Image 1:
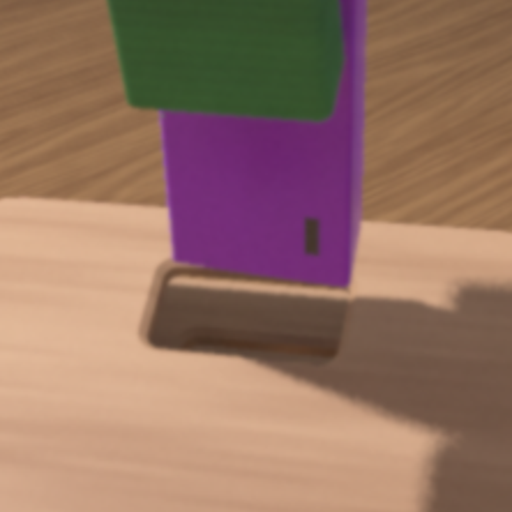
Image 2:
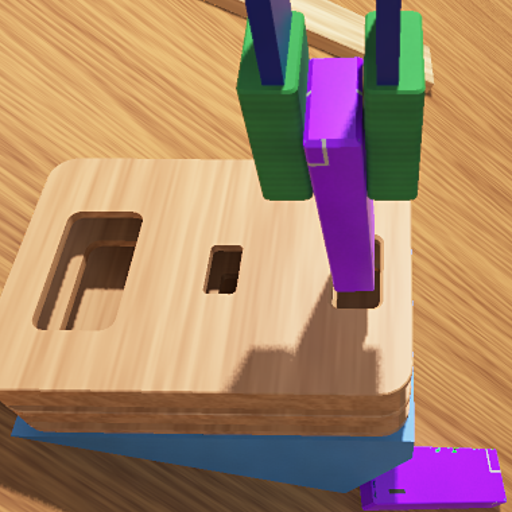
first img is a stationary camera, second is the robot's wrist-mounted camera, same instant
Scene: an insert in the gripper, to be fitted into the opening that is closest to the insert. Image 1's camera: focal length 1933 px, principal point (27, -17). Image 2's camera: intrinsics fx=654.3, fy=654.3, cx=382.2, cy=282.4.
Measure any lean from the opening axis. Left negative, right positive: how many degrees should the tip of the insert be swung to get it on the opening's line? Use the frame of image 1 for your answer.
6°
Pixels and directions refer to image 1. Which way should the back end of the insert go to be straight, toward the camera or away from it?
Away from the camera, by 4°.
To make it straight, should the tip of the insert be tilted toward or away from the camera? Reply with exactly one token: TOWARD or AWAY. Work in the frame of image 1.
TOWARD
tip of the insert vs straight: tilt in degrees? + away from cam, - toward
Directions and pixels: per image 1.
+4°
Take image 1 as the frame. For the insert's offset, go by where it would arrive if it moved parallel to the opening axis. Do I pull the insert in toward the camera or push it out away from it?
Push it out away from the camera, 1 mm.
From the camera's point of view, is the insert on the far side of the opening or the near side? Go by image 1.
The near side
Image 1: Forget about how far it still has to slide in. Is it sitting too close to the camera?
Yes
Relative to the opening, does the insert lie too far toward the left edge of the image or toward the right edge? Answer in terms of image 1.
It lies too far toward the right edge.
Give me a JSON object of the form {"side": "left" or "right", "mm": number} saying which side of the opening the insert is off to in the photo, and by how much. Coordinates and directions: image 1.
{"side": "right", "mm": 4}
